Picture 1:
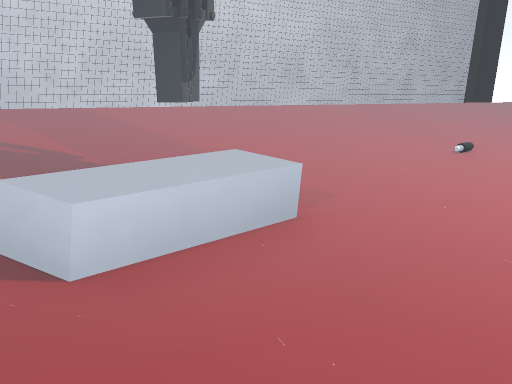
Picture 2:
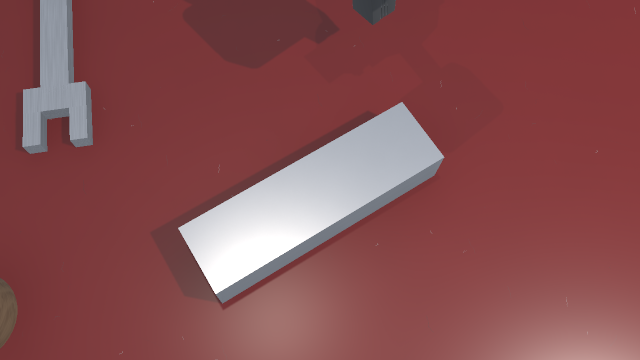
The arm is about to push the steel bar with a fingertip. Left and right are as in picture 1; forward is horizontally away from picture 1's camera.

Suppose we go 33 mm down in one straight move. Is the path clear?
Yes.
